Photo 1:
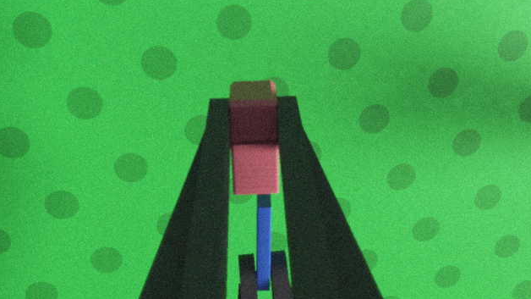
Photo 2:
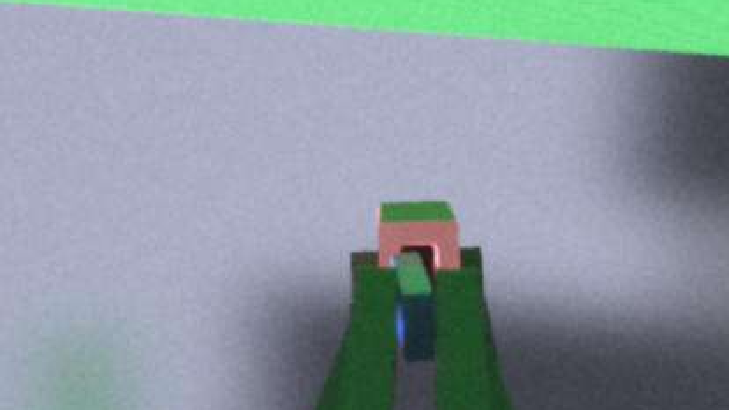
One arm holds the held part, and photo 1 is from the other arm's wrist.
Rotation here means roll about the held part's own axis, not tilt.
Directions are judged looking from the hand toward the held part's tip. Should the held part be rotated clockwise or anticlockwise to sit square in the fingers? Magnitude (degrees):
clockwise, 4°

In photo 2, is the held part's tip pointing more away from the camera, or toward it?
away

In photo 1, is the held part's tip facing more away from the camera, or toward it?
toward

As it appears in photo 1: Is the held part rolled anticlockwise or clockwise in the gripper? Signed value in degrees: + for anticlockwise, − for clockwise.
-4
